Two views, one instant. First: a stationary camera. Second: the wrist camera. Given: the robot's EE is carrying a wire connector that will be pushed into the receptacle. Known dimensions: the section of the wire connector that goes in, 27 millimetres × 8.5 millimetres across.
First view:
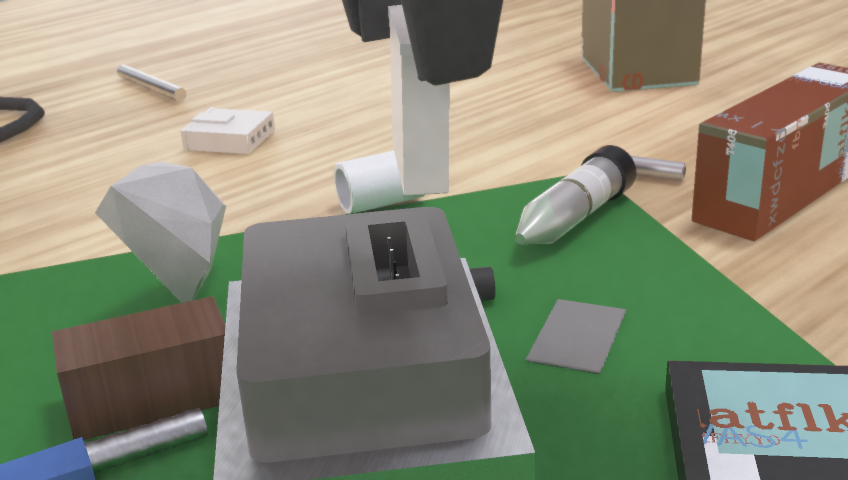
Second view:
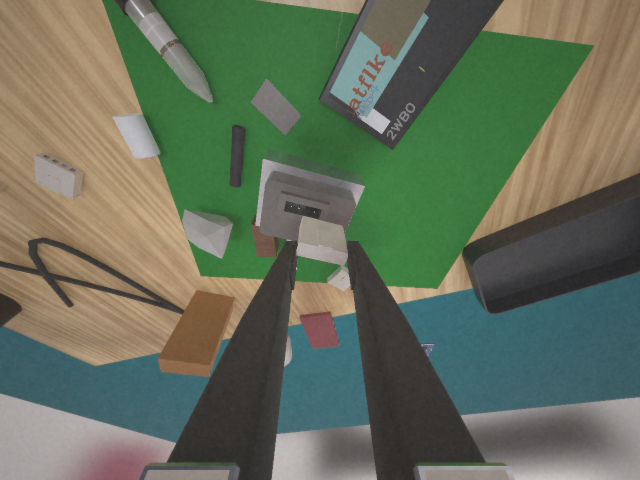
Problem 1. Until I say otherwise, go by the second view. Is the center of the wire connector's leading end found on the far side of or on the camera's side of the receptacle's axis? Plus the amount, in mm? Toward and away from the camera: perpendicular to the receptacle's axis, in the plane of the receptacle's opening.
2.8 mm to the camera's side
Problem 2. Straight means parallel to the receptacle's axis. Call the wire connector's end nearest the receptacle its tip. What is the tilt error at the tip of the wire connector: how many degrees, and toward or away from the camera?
2° away from the camera
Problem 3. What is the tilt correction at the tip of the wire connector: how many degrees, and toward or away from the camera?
2° toward the camera
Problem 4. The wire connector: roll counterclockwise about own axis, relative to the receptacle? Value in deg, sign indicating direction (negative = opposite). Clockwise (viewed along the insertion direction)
-1
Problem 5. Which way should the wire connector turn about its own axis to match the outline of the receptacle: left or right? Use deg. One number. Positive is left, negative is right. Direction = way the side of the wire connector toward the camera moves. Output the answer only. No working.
+1
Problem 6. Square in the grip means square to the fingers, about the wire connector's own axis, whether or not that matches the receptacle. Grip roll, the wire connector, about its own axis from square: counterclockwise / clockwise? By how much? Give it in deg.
17° clockwise
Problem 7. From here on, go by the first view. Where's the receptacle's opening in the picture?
x=392, y=249
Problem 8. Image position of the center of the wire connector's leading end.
x=419, y=167
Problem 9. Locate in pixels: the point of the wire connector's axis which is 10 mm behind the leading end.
x=418, y=120
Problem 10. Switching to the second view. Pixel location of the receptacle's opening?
x=302, y=210
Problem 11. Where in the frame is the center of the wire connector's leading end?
x=321, y=226
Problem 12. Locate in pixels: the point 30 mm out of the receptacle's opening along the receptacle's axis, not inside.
x=300, y=233
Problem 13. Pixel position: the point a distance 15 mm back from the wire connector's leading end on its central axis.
x=321, y=239
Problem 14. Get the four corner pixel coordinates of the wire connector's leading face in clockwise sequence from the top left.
x=302, y=215, x=342, y=225, x=338, y=235, x=299, y=226
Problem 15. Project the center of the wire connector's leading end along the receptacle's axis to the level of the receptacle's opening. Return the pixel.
x=320, y=207
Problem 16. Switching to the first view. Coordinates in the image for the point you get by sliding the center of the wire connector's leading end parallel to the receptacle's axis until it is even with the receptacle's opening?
x=424, y=273
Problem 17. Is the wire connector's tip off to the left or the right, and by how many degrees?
The left, 2°
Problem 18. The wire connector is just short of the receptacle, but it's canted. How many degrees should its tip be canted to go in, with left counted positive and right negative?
-2°
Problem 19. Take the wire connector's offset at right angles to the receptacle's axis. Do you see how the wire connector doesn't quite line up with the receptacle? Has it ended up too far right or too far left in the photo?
It's ended up too far right.
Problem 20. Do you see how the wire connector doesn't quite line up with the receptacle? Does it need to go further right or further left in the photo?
It needs to go further left.
